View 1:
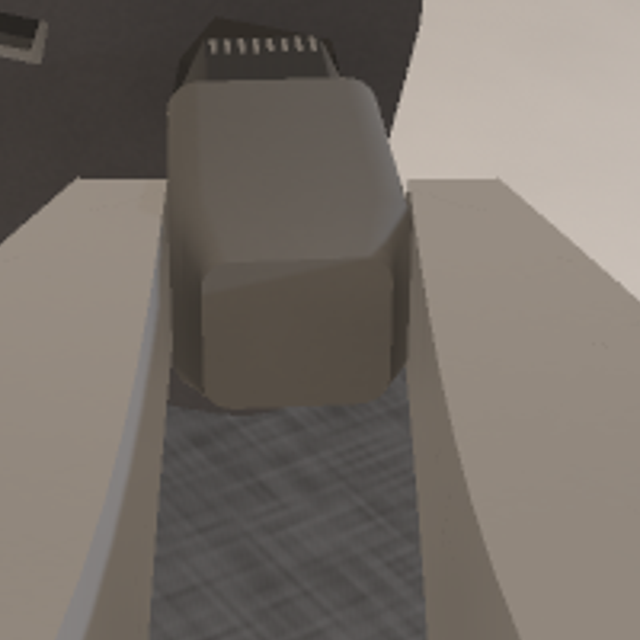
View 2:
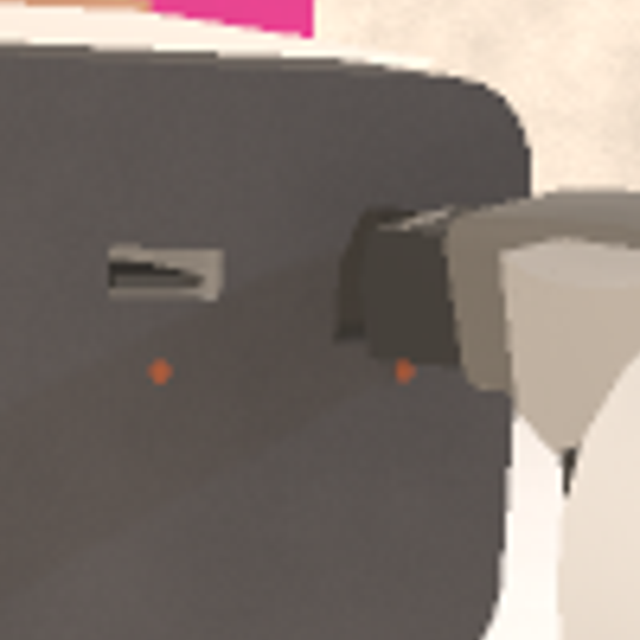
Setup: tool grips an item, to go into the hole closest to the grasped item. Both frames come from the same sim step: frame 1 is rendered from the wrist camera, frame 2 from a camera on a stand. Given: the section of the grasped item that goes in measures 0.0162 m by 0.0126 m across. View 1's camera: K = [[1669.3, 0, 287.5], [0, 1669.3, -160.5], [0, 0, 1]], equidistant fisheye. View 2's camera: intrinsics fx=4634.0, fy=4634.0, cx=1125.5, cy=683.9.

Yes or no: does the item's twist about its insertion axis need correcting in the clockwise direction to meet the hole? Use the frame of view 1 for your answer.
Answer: Yes

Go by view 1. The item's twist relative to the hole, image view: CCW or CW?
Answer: CCW

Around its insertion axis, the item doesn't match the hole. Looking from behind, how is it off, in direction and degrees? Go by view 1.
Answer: Counter-clockwise by 12°

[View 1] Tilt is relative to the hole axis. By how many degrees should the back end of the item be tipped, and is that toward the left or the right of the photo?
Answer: 4°, toward the left.

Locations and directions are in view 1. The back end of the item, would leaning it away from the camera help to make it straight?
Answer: Yes

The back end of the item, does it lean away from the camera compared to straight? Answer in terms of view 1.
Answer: No

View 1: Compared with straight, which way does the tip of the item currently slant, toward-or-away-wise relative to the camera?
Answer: Away from the camera
